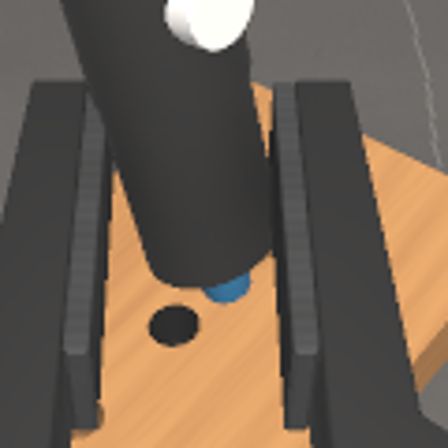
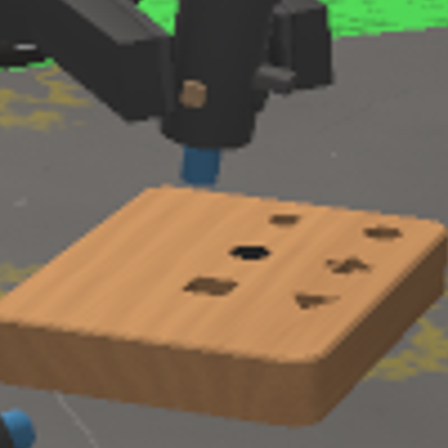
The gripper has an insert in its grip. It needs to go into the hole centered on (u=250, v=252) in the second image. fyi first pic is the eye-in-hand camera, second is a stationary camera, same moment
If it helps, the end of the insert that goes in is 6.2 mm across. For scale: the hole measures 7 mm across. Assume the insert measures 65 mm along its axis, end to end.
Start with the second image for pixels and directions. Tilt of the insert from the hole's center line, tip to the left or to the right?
left
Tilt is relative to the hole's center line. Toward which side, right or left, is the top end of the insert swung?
right
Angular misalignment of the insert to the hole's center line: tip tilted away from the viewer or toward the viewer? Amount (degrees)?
3 degrees away
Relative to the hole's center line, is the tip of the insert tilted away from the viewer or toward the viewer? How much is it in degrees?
3 degrees away
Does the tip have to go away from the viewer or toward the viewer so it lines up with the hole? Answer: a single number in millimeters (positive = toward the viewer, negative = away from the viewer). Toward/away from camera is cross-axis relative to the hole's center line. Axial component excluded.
1
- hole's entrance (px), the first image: [174, 325]
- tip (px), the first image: [226, 286]
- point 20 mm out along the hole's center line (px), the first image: [155, 225]
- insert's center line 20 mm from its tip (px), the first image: [193, 162]
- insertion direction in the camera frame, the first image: [0.10, 0.70, 0.70]
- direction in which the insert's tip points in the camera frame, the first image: [0.20, 0.76, 0.62]
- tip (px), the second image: [198, 179]
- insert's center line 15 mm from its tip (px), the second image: [212, 93]
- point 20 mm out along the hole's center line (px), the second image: [252, 135]
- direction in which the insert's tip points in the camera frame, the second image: [-0.16, 0.90, 0.41]
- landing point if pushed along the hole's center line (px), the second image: [197, 250]
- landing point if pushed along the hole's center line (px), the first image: [234, 343]
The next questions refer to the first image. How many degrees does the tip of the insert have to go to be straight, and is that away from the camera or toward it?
6°, away from the camera
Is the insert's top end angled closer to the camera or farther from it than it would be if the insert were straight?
It's angled farther from the camera.
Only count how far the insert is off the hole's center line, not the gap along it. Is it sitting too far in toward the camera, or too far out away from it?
Too far in toward the camera
